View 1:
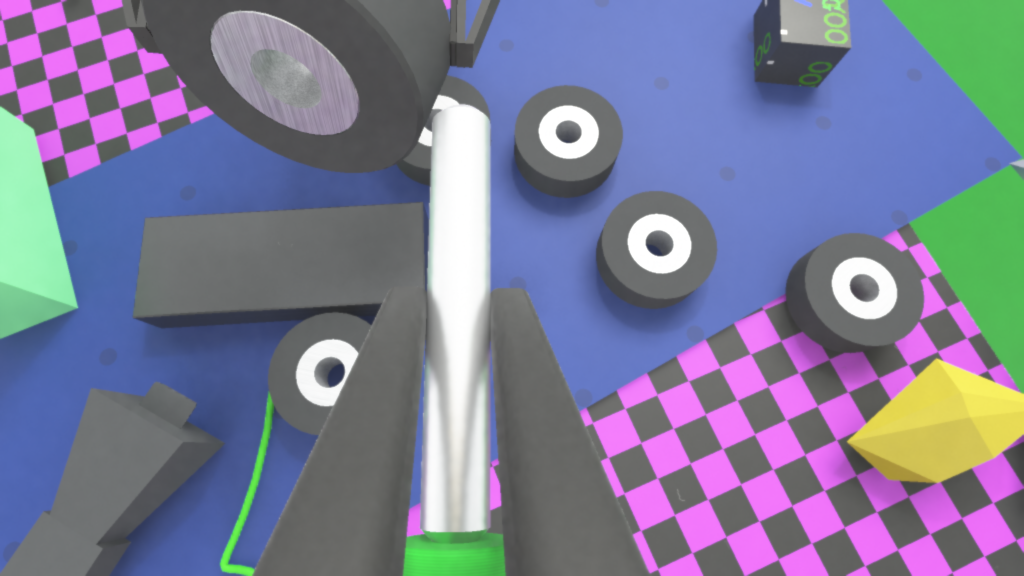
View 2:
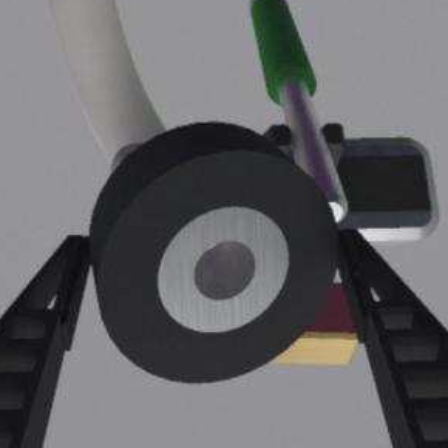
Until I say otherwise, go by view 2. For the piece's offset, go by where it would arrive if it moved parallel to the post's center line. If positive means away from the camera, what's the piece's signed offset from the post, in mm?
-7.6 mm
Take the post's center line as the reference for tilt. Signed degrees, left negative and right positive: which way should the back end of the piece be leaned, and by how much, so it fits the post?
-17.2°
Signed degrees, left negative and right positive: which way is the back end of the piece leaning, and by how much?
+17.2°
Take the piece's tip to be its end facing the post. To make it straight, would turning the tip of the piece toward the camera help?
Yes
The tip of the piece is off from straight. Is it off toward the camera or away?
away
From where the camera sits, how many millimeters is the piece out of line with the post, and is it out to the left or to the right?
28.5 mm, to the left
